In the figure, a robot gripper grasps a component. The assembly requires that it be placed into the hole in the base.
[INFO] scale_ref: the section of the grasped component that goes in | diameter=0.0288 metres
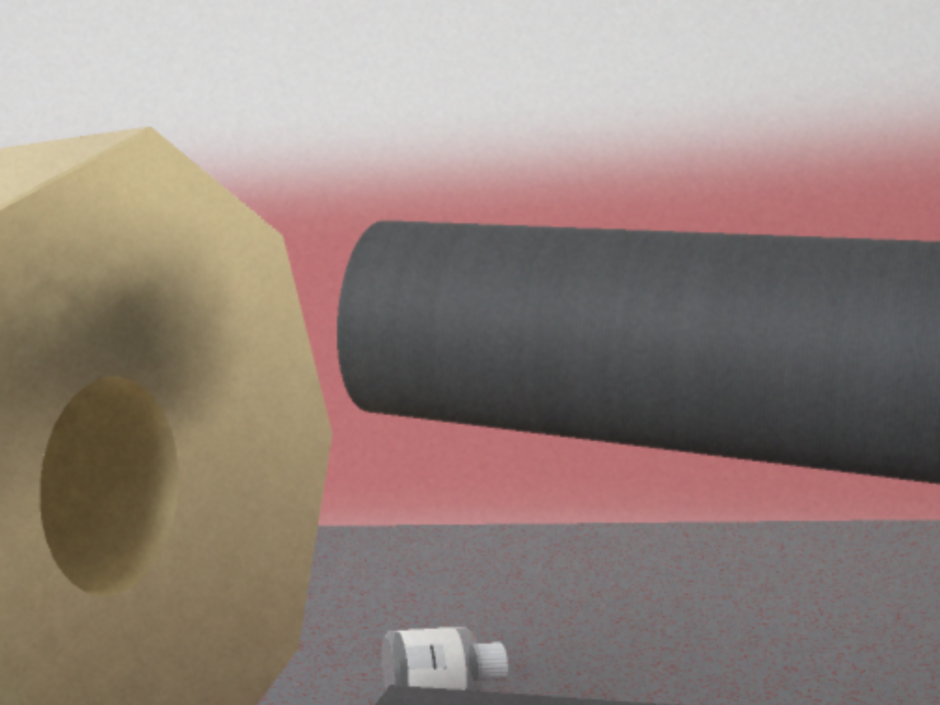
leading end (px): [379, 316]
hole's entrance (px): [114, 485]
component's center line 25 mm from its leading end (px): [544, 330]
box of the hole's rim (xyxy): [39, 377, 178, 595]
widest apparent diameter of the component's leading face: 192 px
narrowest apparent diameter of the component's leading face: 77 px
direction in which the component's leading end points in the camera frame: [-0.86, -0.09, 0.51]
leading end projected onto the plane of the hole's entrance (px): [261, 320]
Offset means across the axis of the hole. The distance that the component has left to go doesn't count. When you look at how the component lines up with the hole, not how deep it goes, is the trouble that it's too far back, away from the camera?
Yes
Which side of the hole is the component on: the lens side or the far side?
the far side
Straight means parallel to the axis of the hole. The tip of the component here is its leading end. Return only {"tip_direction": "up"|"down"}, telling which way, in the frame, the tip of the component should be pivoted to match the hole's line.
{"tip_direction": "down"}
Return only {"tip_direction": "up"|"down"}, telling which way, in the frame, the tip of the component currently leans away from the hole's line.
{"tip_direction": "up"}
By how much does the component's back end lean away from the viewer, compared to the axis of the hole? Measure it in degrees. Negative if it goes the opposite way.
3
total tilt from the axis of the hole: 7 degrees
